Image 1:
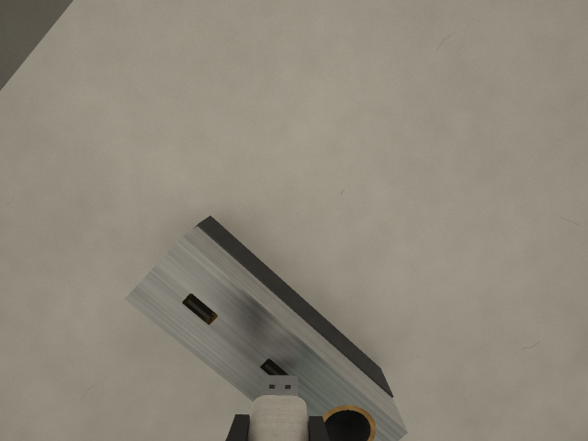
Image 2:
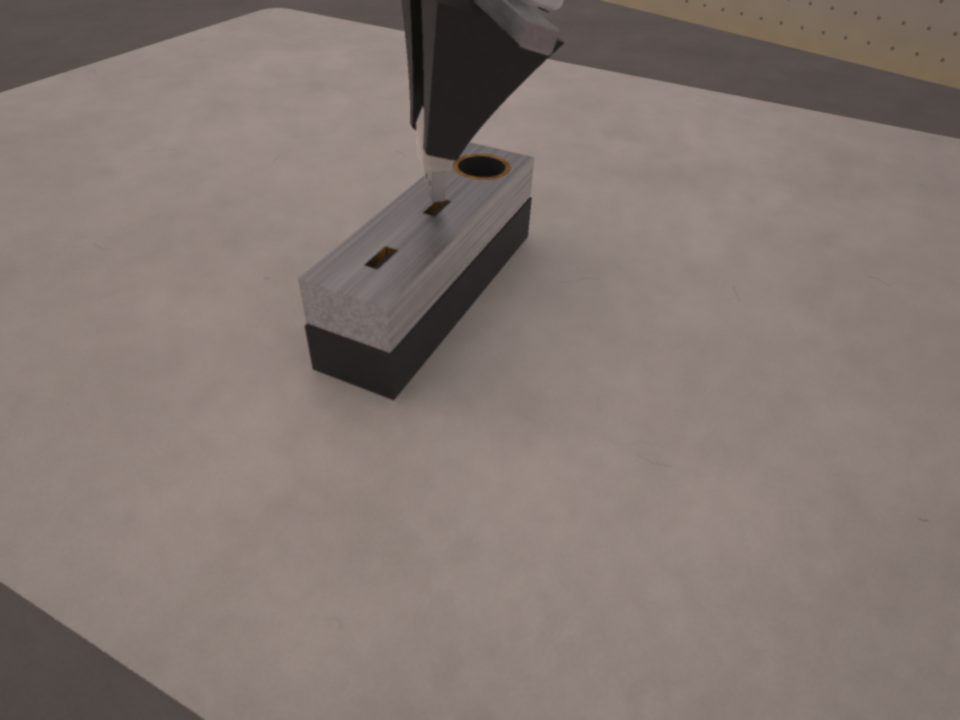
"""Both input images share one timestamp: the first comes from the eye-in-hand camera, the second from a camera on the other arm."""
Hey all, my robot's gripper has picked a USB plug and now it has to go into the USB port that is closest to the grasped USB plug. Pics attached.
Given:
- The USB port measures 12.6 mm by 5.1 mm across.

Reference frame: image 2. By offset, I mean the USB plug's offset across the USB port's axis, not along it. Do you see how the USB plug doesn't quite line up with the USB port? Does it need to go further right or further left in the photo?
It needs to go further right.
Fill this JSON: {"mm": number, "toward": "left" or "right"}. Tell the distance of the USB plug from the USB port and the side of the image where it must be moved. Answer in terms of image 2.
{"mm": 1, "toward": "right"}
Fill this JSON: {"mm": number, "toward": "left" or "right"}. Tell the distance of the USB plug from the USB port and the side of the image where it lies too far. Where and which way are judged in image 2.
{"mm": 1, "toward": "left"}
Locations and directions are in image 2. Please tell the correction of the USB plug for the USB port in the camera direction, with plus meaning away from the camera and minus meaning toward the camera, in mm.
-1 mm
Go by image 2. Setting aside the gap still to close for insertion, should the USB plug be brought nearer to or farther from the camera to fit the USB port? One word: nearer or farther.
nearer
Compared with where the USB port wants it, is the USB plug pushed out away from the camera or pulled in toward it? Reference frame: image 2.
Pushed out
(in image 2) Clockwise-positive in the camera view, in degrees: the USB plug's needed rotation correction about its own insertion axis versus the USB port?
42°
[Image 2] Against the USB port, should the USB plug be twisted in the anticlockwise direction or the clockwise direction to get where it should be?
clockwise
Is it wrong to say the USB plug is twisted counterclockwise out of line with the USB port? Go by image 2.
No
